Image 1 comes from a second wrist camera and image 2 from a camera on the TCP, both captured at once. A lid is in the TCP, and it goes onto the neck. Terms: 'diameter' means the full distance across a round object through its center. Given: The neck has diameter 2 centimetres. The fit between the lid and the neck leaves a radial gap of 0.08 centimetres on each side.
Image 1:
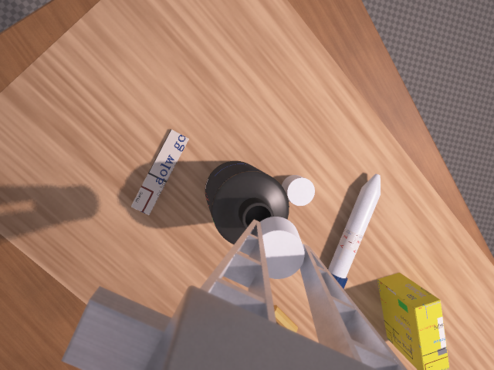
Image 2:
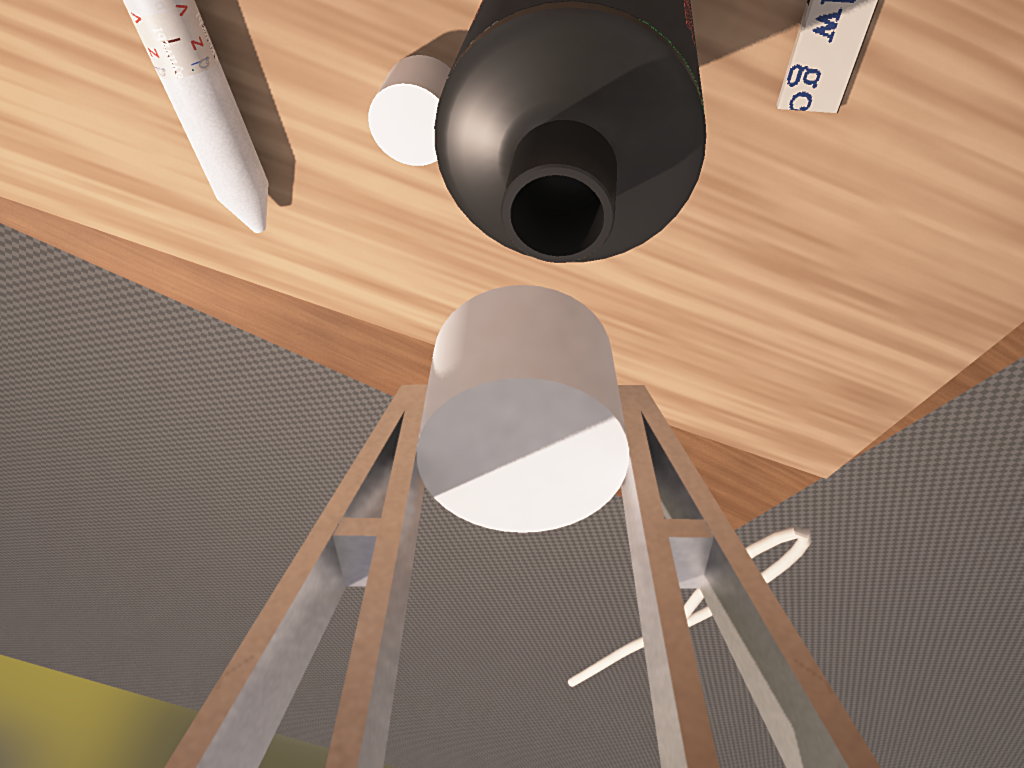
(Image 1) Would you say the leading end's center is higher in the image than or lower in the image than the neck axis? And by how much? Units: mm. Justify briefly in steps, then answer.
Leading end at (275, 238), neck at (258, 218)
Gap along the axis ≈ 36.9 mm
Pushed straight on, it lands at (260, 220)
Its miss has a component of 2.3 px toward the bottom of the picture
Scale that way ≈ 1.58 px/mm
Offset = 2.3 / 1.58 = 1.5 mm
Answer: 1.5 mm lower
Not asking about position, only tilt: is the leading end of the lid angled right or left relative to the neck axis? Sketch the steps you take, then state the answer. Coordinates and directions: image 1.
Leading end at (275, 238)
10 mm back along its center line: (276, 246)
If it were straight, that would be at (280, 244)
The difference has a component of 3.4 px left
At about 1.98 px/mm, that's 3.4 / 1.98 = 1.7 mm
Its rear end leans asin(1.7 / 10) = 10° that way, so its leading end points right
Answer: right
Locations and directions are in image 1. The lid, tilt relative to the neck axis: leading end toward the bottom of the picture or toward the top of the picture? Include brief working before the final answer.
Leading end at (275, 238)
10 mm back along its center line: (276, 246)
If it were straight, that would be at (280, 244)
The difference has a component of 1.6 px toward the bottom of the picture
At about 1.96 px/mm, that's 1.6 / 1.96 = 0.8 mm
Its rear end leans asin(0.8 / 10) = 5° that way, so its leading end points toward the top of the picture
Answer: up
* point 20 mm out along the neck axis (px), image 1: (265, 227)
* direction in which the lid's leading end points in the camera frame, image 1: [0.00, -0.24, 0.97]
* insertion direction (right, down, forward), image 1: [-0.17, -0.16, 0.97]
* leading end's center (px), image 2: (522, 361)
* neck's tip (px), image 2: (556, 217)
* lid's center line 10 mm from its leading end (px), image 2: (522, 408)
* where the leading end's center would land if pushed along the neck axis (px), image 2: (547, 213)
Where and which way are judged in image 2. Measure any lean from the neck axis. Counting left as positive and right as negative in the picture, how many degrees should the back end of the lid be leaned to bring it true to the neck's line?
6°
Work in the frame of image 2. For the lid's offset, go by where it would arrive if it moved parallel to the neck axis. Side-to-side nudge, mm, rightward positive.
1.7 mm
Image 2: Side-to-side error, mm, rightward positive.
-1.7 mm
